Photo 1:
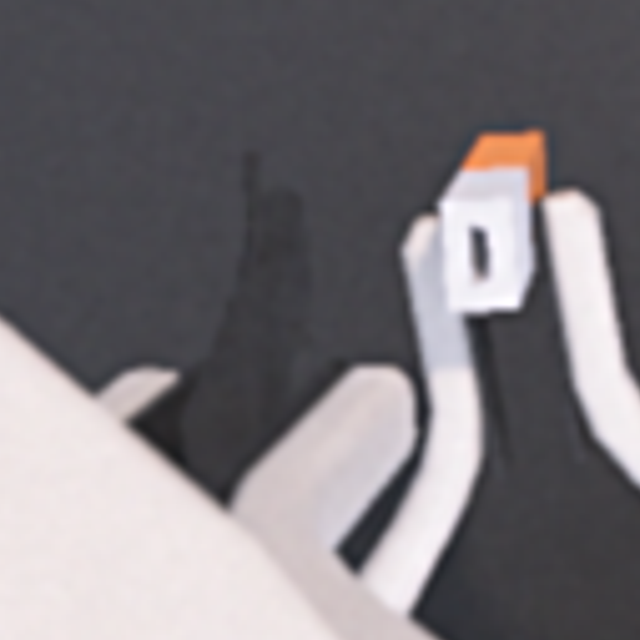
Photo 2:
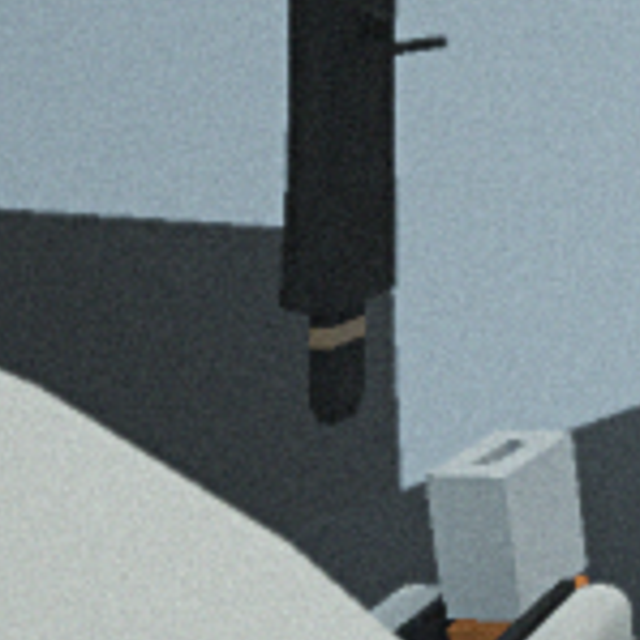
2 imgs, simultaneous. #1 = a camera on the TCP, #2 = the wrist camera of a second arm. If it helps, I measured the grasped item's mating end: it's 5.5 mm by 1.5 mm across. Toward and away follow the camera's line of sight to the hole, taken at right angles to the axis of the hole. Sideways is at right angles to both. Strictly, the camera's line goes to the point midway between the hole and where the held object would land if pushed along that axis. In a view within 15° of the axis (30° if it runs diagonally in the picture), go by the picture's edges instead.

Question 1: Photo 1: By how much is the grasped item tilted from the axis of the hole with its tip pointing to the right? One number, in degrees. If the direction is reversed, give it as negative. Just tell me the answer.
-9.6

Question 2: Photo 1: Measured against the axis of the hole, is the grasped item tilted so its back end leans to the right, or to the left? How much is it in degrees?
right, 9.6 degrees

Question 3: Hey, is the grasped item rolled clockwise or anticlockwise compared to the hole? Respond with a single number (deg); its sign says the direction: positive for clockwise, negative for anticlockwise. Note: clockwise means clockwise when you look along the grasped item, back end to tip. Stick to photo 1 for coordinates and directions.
0.0

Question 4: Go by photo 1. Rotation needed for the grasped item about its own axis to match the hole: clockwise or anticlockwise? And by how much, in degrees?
0.0 degrees

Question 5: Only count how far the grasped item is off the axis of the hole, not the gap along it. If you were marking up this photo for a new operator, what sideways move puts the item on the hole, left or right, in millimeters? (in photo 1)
Right, 15.9 mm

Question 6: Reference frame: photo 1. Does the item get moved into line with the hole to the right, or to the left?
right

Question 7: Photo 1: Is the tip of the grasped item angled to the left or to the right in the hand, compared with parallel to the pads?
left

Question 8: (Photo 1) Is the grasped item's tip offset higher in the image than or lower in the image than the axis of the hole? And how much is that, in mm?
higher, 4.1 mm

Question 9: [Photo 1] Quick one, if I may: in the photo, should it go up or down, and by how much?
Down, 4.1 mm
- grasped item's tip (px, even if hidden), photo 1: (290, 219)
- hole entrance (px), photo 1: (479, 255)
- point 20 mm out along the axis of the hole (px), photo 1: (443, 329)
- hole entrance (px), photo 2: (501, 452)
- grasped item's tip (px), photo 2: (339, 418)
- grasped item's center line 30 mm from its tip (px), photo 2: (344, 38)
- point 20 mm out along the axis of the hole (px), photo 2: (468, 188)
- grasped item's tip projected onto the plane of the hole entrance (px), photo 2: (340, 427)
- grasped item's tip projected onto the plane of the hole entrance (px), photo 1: (292, 217)
